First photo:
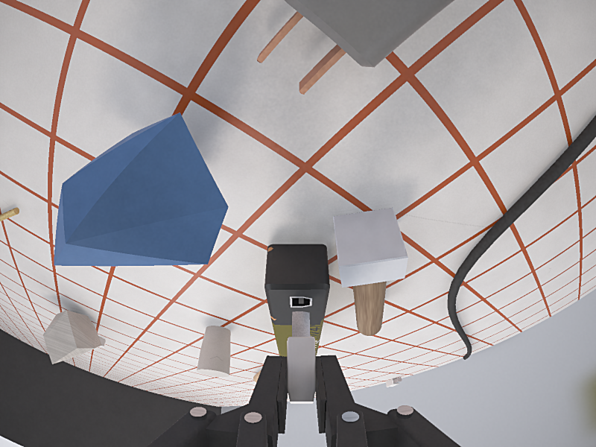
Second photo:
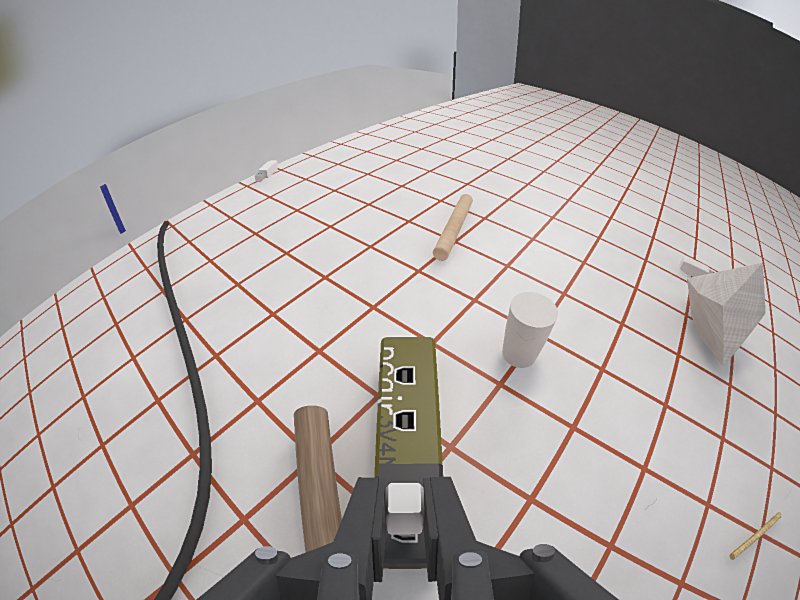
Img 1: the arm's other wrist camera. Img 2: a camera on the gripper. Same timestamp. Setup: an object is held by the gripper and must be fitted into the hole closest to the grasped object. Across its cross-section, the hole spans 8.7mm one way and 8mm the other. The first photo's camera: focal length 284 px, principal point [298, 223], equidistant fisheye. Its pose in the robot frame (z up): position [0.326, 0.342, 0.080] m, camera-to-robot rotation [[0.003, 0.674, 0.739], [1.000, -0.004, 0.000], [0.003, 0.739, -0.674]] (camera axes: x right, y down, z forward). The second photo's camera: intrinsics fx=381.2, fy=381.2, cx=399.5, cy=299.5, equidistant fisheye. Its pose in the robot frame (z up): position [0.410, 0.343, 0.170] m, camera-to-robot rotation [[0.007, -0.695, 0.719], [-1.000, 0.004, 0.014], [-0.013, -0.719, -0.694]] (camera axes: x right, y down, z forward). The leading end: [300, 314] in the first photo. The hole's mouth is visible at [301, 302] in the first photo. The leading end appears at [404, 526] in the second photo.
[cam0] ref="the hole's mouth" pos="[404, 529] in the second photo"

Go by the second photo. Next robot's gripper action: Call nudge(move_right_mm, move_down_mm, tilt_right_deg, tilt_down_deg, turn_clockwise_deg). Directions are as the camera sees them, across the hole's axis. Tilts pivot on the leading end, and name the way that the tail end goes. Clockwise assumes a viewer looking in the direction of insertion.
nudge(-0.1, -0.1, 0, 0, 1)
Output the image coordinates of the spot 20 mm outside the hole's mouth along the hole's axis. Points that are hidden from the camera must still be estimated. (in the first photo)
[301, 344]
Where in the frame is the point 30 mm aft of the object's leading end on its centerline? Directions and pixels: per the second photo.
[404, 505]
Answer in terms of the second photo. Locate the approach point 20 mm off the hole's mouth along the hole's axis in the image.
[404, 517]
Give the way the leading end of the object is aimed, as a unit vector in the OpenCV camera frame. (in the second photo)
[0.01, 0.72, 0.69]
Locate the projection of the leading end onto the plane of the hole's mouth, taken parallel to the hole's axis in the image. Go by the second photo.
[404, 529]
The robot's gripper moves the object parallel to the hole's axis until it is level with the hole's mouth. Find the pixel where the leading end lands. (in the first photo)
[300, 302]
